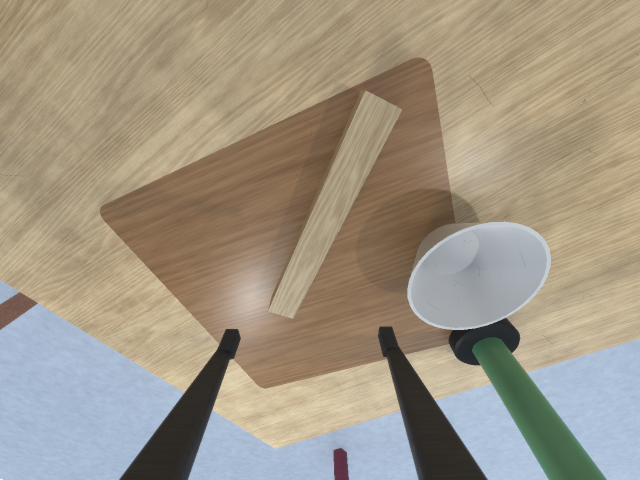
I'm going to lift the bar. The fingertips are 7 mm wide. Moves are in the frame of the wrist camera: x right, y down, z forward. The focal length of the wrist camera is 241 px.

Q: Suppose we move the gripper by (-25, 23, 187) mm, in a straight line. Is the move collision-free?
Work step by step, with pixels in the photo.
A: Path of the gripper's tip: (308, 332) to (296, 297)
Height above the table: 143 mm to -9 mm
After 179 mm, a finger hits the table at (334, 296).
Answer: No.

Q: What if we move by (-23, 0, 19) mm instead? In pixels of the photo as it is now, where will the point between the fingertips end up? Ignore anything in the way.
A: (277, 322)

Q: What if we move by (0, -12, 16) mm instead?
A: (309, 306)
